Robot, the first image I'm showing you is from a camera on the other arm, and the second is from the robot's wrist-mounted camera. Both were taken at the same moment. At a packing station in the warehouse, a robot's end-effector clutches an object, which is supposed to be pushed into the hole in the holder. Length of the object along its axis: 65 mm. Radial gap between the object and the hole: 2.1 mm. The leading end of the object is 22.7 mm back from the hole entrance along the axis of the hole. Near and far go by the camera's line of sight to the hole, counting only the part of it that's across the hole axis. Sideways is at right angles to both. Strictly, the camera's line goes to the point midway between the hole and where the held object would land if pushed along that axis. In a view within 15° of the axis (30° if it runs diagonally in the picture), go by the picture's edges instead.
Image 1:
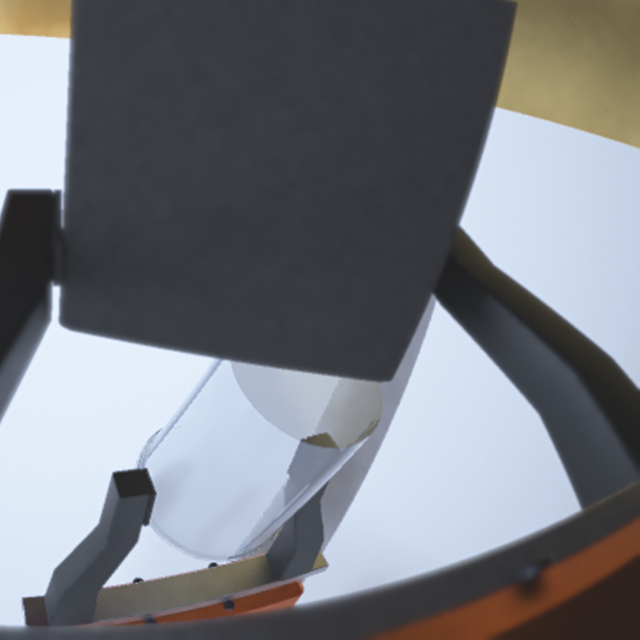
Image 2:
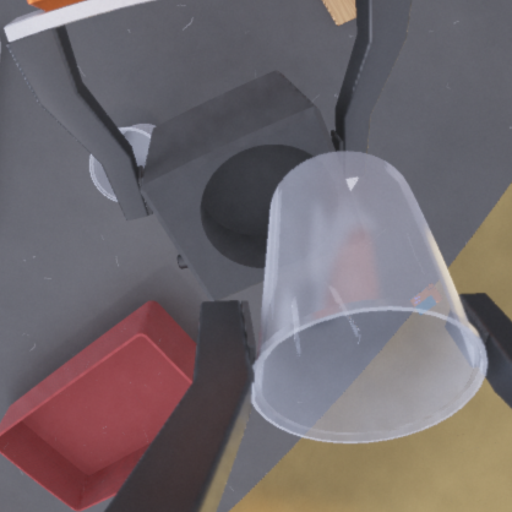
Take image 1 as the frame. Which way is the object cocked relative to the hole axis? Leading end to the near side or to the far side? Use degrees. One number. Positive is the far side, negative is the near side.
-2
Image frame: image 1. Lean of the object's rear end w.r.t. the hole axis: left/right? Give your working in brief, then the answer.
Leading end at (309, 372)
50 mm back along its center line: (230, 466)
If it were straight, that would be at (259, 483)
The difference has a component of 33.1 px left
At about 3.04 px/mm, that's 33.1 / 3.04 = 10.9 mm
Its rear end leans asin(10.9 / 50) = 13° that way, so its leading end points right
Answer: left
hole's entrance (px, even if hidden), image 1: (249, 287)
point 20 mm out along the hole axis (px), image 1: (232, 351)
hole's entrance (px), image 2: (270, 210)
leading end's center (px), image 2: (342, 214)
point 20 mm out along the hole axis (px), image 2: (280, 237)
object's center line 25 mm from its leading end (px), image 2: (352, 267)
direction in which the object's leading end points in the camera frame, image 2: [0.09, -0.76, 0.64]
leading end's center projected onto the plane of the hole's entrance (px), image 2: (325, 186)
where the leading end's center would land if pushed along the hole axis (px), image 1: (336, 302)
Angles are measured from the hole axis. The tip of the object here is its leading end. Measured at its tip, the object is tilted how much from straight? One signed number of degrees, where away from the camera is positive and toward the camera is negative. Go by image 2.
-4°
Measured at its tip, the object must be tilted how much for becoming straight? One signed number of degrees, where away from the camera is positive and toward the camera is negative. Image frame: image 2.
+4°
